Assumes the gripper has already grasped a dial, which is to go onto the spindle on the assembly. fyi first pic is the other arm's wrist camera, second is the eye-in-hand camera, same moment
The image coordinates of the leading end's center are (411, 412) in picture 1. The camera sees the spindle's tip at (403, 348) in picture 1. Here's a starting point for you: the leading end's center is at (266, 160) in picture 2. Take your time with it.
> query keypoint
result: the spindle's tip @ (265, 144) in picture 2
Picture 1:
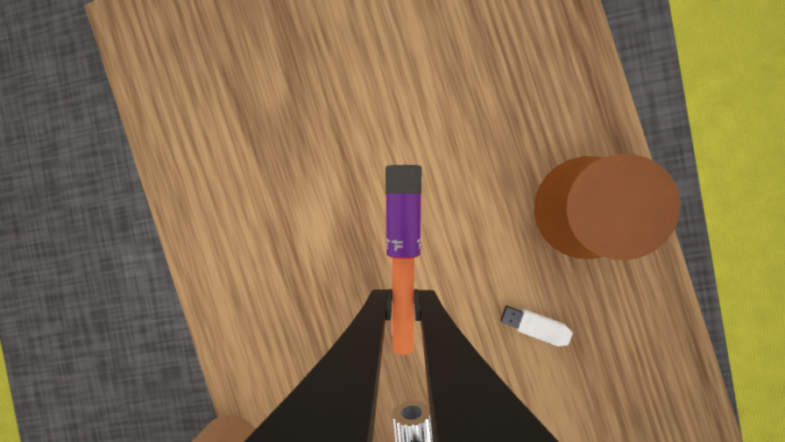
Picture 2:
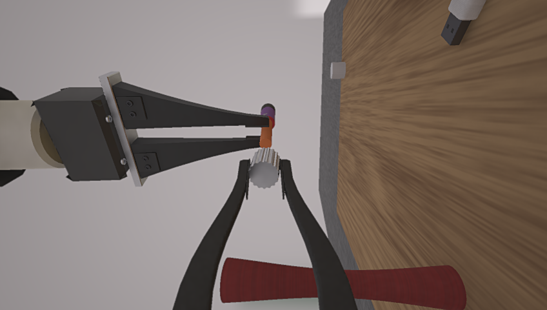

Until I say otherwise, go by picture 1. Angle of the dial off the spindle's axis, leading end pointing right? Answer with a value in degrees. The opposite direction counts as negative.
-5.9

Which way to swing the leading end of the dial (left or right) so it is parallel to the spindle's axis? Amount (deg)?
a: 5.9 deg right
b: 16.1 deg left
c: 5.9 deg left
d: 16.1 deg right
a

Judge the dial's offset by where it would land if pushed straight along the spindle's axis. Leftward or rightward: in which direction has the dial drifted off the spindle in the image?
Rightward

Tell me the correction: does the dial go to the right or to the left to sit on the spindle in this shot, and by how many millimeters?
To the left, 3.7 millimeters

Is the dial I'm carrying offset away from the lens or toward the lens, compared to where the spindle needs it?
It's offset away from the lens.

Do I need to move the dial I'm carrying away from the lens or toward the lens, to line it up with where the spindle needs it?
I need to move it toward the lens.
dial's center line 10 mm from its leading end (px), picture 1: (413, 434)
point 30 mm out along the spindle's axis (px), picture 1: (402, 416)
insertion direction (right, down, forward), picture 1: [0.00, -0.99, -0.10]
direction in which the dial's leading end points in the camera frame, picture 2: [0.05, -0.42, 0.91]
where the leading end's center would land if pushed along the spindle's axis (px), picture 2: (267, 139)
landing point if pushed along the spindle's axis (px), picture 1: (411, 347)

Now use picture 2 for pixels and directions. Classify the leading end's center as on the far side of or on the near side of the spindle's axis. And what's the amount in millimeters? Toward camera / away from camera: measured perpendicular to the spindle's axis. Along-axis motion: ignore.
near side, 3.9 mm

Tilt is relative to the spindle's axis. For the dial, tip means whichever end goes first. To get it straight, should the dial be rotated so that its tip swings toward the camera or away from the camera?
Toward the camera
